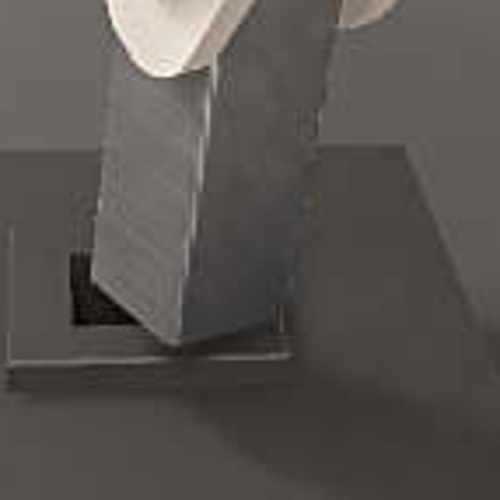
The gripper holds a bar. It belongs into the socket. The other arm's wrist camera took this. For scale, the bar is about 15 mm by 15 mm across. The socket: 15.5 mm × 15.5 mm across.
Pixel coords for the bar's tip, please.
(187, 295)

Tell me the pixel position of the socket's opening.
(142, 287)

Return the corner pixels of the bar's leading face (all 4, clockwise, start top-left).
(86, 275), (202, 246), (290, 314), (171, 348)

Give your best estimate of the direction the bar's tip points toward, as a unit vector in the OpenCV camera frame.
[-0.13, 0.85, 0.51]

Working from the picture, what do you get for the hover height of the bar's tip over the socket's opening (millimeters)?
5.4

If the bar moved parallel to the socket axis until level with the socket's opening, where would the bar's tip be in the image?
(187, 340)

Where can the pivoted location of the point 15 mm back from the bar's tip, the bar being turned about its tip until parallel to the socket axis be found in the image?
(190, 162)

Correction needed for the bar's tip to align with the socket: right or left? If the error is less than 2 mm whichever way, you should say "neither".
Left

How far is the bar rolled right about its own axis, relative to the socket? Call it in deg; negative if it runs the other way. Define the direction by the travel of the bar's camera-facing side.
32

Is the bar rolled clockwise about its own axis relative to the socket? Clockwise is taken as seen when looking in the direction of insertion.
No

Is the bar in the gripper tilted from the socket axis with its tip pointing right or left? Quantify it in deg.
6° left

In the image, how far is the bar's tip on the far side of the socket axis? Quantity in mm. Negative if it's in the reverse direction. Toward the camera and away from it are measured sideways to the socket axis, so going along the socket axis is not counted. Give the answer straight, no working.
-10.7

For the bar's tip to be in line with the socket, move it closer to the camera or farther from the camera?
Farther

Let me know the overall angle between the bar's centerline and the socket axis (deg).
6
